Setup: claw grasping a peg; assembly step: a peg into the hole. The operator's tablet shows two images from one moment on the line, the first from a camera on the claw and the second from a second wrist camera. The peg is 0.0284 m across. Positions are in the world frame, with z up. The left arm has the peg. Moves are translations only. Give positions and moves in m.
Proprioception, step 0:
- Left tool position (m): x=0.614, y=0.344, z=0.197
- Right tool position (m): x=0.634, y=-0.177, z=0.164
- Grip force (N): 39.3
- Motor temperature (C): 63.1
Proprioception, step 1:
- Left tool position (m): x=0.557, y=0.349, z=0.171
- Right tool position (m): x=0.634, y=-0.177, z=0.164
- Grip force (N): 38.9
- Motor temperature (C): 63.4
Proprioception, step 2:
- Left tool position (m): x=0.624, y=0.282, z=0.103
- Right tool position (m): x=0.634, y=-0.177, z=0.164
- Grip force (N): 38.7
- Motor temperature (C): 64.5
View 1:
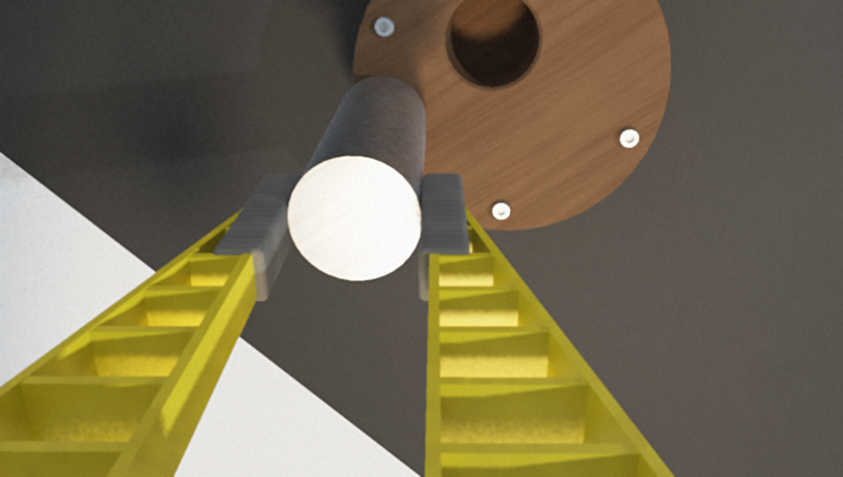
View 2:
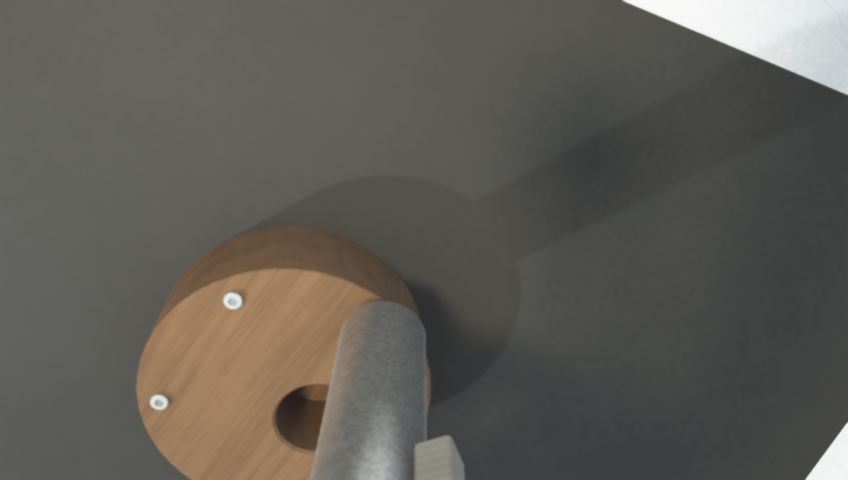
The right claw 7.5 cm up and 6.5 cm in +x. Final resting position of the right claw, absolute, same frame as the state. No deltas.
x=0.699, y=-0.177, z=0.239
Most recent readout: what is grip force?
38.7 N
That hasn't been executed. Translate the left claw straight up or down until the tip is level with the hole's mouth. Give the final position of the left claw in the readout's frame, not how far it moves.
x=0.624, y=0.282, z=0.099
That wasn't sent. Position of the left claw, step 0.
x=0.614, y=0.344, z=0.197
